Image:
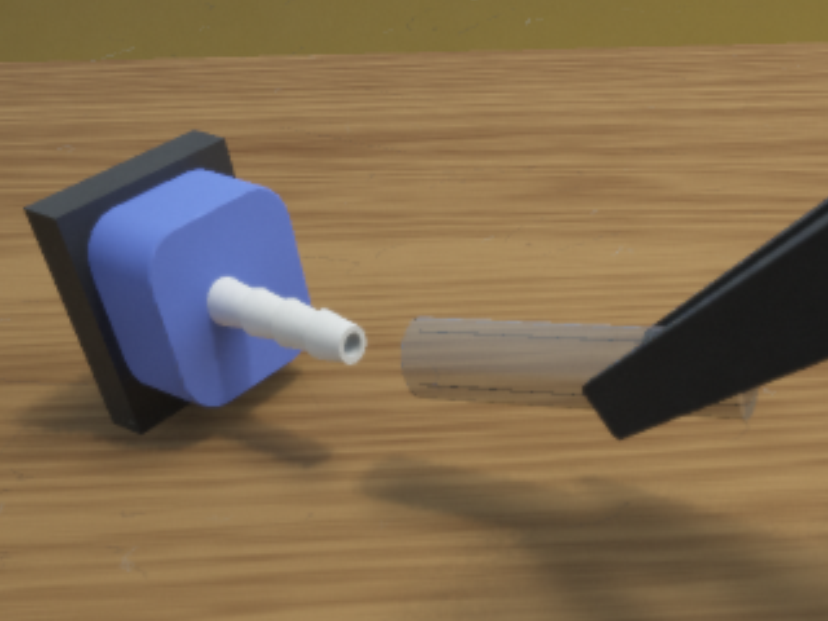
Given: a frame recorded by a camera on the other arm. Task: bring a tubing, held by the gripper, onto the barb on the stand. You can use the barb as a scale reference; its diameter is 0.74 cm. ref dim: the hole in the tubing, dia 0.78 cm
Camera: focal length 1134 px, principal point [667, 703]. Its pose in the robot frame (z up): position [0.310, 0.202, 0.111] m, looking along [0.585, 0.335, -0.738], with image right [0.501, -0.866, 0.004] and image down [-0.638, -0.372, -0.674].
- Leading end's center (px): [420, 358]
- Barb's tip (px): [352, 345]
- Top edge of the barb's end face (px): [357, 326]
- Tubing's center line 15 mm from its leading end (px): [512, 363]
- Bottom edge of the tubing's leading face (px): [417, 398]
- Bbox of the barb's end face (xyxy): [339, 325, 365, 364]
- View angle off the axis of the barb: 50°
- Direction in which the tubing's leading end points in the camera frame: [-0.95, -0.14, 0.29]
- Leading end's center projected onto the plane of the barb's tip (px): [359, 337]
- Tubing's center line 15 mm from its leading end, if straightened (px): [503, 386]
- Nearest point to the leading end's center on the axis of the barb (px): [413, 366]

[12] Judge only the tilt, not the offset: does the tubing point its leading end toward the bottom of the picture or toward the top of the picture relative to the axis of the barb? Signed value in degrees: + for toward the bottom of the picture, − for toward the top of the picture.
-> 14

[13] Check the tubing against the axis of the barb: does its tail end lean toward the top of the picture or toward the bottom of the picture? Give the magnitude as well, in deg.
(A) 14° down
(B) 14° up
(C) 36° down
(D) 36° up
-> B

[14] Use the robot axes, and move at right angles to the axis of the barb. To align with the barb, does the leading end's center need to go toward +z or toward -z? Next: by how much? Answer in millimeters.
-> 0.4 mm -z

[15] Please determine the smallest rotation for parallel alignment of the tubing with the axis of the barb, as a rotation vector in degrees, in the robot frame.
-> [7, 0, -13]

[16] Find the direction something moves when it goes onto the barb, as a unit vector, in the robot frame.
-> [0.00, 1.00, 0.00]

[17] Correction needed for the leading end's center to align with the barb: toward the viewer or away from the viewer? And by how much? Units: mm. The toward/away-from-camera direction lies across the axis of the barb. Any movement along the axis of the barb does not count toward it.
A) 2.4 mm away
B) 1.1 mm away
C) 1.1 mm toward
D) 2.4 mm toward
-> C

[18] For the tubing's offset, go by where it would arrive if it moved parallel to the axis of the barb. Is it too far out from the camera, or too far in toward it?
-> Too far out from the camera, 1.1 mm.

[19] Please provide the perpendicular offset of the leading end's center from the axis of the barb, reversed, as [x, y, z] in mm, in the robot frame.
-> [-1.7, 0.0, -0.4]

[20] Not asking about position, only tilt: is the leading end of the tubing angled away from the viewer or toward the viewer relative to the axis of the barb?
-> Toward

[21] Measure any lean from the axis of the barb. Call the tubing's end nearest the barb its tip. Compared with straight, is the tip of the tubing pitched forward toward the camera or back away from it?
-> The tip is pitched forward toward the camera.
